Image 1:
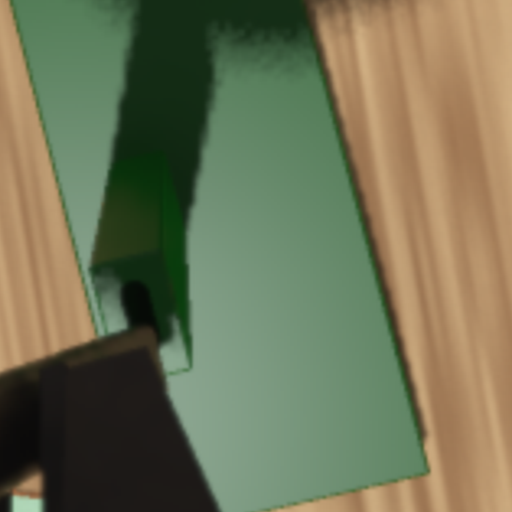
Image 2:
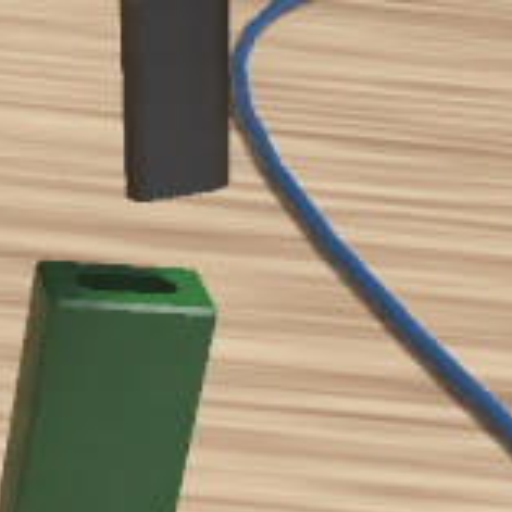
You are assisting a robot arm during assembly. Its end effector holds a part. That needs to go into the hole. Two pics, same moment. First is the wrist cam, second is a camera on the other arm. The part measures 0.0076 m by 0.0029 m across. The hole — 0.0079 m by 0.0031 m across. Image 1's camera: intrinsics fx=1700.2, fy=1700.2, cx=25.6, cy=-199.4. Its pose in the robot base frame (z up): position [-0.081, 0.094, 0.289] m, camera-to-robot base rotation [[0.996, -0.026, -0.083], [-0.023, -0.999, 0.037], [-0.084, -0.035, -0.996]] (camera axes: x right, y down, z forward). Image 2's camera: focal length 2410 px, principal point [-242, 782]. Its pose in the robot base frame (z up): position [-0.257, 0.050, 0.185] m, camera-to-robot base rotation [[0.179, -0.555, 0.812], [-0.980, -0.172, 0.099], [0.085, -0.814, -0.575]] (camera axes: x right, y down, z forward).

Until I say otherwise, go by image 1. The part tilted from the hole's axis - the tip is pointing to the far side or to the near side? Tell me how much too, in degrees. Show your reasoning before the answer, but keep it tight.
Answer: Tip at [147, 363]
30 mm back along its center line: [68, 400]
If it were straight, that would be at [142, 474]
The difference has a component of 63.0 px to the near side
At about 12.6 px/mm, that's 63.0 / 12.6 = 5.0 mm
Its rear end leans asin(5.0 / 30) = 10° that way, so its tip points to the far side
Answer: far side, 10 degrees
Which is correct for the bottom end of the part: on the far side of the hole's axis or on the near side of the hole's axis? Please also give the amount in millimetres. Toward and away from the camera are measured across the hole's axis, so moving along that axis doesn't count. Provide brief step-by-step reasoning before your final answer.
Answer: Image 1: tip at [147, 363], hole at [140, 318]
Image 2: tip at [177, 186], hole at [126, 283]
Let g be the gap along the axis, d the offset away from image 1's camera, and s the offset to the right in image 1
s ≈ 1.0 mm
In image 1 it looks 4.2 mm out along the axis: 0.26 g + 0.97 d - 0.01 s = 4.2
In image 2 it looks 7.4 mm out along the axis: 0.92 g - 0.02 d + 0.38 s = 7.4
Solving: g = 7.7 mm, d = 2.3 mm
Answer: far side, 2.3 mm
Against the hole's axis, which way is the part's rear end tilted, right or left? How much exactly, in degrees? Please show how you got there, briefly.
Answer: Tip at [147, 363]
30 mm back along its center line: [68, 400]
If it were straight, that would be at [142, 474]
The difference has a component of 79.1 px left
At about 12.49 px/mm, that's 79.1 / 12.49 = 6.3 mm
Its rear end leans asin(6.3 / 30) = 12° that way, so its tip points right
Answer: left, 12 degrees
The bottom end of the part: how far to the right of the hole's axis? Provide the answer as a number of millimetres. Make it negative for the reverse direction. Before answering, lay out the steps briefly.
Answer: Tip at [147, 363], hole at [140, 318]
Gap along the axis ≈ 7.7 mm
Pushed straight in, it lands at [148, 341]
Its miss has a component of 9.4 px right
Scale that way ≈ 9.86 px/mm
Offset = 9.4 / 9.86 = 1.0 mm
Answer: 1.0
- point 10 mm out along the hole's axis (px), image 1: [138, 346]
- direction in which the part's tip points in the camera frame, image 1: [0.28, 0.21, 0.94]
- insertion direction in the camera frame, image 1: [0.08, 0.03, 1.00]
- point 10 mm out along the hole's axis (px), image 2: [150, 154]
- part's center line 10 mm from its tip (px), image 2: [175, 61]
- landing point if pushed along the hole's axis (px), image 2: [158, 284]
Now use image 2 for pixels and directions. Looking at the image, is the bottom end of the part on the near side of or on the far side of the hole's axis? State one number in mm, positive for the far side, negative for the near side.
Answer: 0.8
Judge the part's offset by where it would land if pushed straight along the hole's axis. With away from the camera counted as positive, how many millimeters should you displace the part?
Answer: -0.8 mm
